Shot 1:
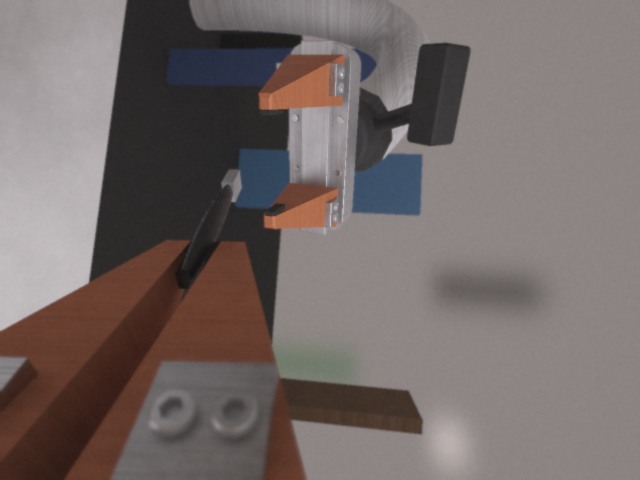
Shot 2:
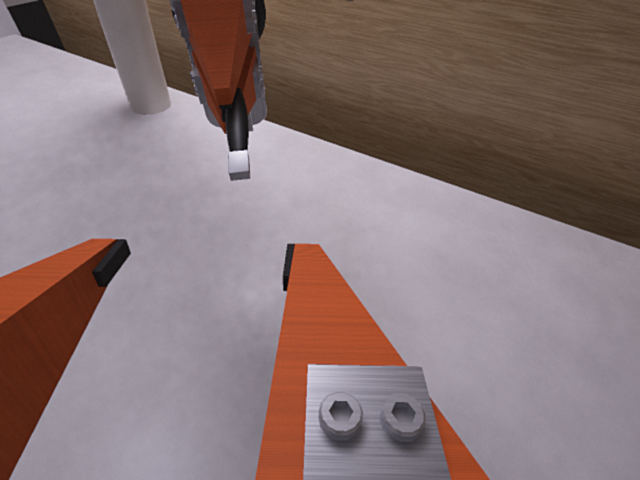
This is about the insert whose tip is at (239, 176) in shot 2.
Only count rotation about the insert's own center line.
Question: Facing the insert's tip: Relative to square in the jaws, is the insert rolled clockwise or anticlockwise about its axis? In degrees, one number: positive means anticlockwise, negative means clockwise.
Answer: 0
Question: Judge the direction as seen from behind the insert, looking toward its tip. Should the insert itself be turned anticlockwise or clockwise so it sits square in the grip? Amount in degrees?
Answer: 0 deg
